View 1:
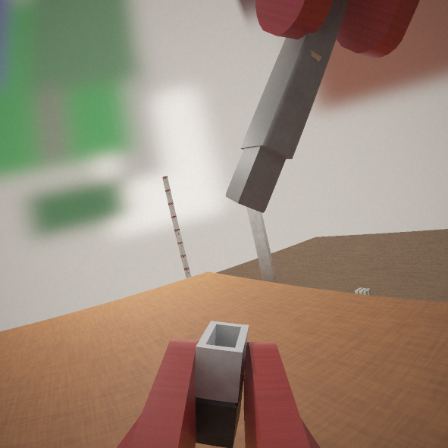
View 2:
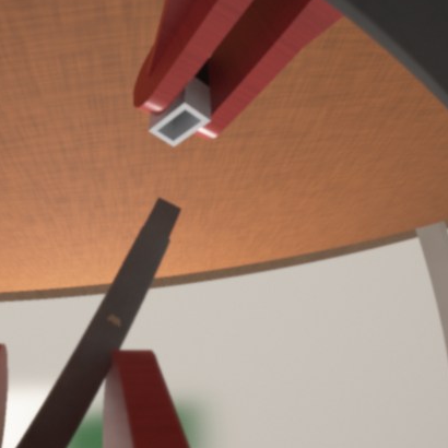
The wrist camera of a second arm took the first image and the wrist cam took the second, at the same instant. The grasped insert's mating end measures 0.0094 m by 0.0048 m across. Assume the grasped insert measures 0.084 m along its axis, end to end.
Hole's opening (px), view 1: (224, 335)
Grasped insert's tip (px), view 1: (243, 204)
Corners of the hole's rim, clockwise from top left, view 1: (216, 324), (241, 326), (235, 347), (205, 344)
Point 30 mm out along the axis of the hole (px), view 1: (235, 168)
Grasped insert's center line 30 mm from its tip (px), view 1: (301, 56)
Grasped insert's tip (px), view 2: (162, 216)
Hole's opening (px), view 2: (179, 125)
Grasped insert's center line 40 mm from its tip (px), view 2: (63, 405)
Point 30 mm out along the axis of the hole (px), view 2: (169, 246)
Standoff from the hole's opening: 24.0 mm
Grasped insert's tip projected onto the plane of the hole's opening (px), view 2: (170, 124)
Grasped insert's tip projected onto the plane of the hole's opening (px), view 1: (234, 333)

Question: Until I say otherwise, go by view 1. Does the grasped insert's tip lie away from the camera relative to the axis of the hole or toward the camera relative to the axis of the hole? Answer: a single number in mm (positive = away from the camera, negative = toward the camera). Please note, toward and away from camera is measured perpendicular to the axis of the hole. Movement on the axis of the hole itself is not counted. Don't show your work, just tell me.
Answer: +0.9

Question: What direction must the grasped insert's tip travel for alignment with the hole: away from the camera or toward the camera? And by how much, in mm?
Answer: Toward, 0.9 mm

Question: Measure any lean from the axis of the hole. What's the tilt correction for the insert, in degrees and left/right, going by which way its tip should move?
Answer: 18° right

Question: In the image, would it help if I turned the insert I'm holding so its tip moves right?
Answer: Yes

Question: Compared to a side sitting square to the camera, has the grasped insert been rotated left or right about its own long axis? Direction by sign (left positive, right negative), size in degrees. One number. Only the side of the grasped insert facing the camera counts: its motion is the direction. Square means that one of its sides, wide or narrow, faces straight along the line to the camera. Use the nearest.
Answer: -18

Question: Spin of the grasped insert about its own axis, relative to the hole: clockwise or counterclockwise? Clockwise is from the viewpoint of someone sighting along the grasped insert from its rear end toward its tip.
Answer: Counterclockwise

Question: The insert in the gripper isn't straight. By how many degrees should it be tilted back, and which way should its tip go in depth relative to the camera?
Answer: 3°, tip toward the camera

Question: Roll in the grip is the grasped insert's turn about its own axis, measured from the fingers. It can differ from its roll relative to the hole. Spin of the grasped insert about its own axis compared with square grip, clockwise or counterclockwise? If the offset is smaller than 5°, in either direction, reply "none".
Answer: Clockwise

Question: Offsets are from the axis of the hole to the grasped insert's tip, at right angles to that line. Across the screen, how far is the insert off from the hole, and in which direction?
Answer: 1.7 mm to the right

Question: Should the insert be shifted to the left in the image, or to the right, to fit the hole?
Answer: It should be shifted to the left.

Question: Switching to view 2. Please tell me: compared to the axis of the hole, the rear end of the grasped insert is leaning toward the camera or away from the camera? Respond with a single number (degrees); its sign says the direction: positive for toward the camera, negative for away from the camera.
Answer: +13

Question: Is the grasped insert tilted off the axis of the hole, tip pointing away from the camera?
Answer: Yes
